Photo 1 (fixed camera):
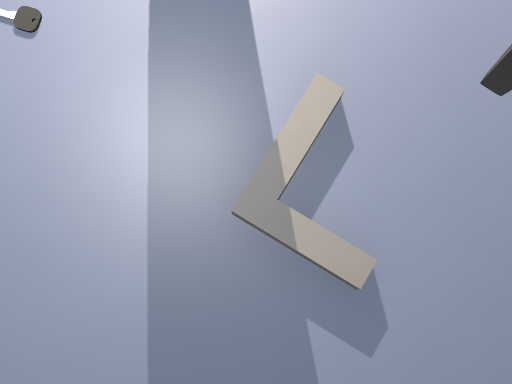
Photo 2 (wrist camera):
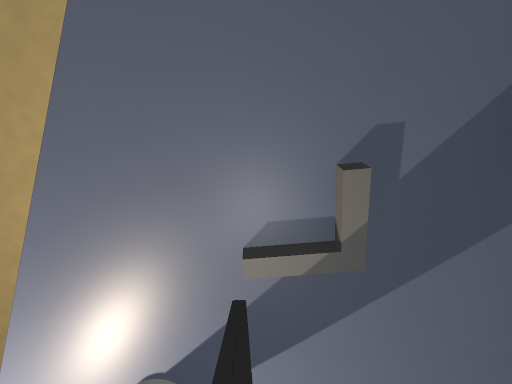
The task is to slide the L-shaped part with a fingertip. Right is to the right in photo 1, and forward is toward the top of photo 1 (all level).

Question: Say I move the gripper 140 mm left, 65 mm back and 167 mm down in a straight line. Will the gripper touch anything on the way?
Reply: Yes
